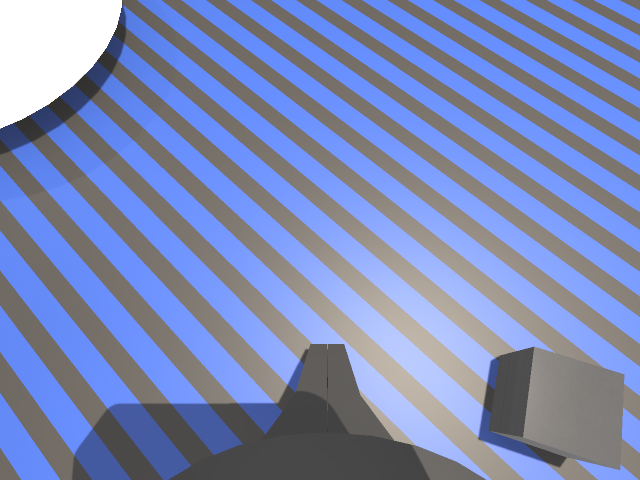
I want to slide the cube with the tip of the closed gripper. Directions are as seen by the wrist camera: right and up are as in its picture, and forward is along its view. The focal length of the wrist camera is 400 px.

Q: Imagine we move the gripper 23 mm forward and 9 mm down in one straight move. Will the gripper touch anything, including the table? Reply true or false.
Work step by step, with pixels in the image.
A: Path of the gripper's tip: (327, 356) to (327, 362)
Height above the table: 5 mm to -19 mm
After 3 mm, a finger hits the table at (327, 368).
Answer: true

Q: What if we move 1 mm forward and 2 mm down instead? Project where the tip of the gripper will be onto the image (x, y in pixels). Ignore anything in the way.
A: (327, 360)
